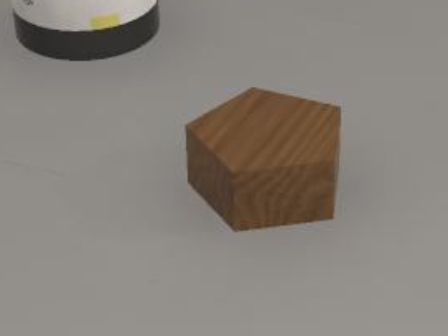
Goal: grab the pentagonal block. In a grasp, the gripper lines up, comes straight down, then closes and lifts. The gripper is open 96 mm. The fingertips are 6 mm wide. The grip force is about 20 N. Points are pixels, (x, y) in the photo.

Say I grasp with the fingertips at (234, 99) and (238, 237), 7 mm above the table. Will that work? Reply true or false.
true
